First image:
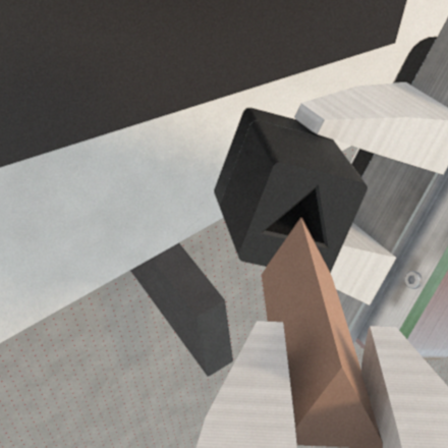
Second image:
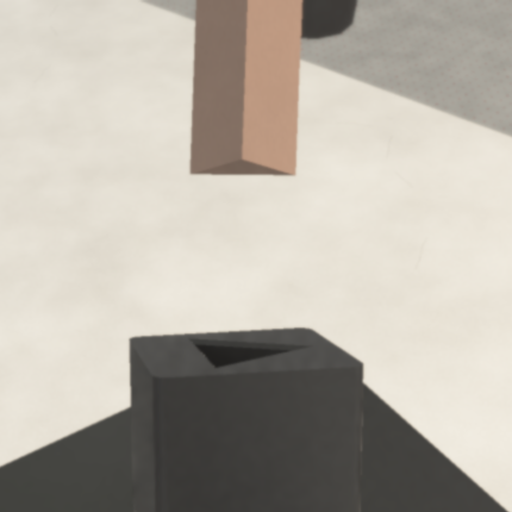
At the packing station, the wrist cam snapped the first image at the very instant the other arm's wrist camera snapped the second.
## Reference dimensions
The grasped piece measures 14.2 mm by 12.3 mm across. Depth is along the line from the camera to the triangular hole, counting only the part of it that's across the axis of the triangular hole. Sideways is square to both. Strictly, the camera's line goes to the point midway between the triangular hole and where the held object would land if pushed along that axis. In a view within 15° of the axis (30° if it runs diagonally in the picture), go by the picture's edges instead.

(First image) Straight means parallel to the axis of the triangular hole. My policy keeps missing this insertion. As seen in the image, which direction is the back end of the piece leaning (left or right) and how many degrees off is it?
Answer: Left, 5 degrees

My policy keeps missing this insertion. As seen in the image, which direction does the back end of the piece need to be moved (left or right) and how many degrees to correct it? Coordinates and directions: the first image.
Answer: Right, 5 degrees

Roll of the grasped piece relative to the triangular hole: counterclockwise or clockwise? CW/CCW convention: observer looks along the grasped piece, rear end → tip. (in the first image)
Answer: Counterclockwise

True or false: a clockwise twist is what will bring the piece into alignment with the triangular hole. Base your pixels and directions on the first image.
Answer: True

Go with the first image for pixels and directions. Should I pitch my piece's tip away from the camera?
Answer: No.

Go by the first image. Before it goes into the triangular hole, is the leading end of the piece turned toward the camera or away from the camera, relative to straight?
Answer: away

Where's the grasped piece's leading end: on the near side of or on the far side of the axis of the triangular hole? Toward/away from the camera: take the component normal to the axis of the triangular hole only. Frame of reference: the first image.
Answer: Near side

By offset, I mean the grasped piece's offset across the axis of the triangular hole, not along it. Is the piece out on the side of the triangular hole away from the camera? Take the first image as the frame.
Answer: No
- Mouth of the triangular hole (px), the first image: [302, 222]
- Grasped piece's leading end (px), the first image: [298, 256]
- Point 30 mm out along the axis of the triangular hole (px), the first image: [342, 296]
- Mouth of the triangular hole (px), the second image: [238, 350]
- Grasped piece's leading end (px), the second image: [242, 170]
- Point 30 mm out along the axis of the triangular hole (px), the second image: [238, 110]
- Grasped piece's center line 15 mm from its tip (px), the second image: [246, 55]
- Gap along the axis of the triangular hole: 22.3 mm
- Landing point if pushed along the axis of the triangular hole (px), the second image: [242, 335]
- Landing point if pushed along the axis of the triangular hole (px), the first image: [272, 204]
